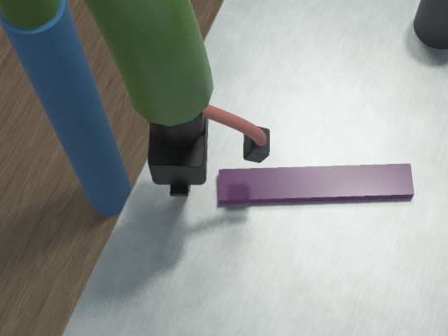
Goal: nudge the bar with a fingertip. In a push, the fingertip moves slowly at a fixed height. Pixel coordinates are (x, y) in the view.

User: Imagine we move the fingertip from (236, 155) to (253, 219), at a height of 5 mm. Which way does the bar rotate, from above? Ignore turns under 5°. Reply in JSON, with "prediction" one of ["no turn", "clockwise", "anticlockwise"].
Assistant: {"prediction": "anticlockwise"}
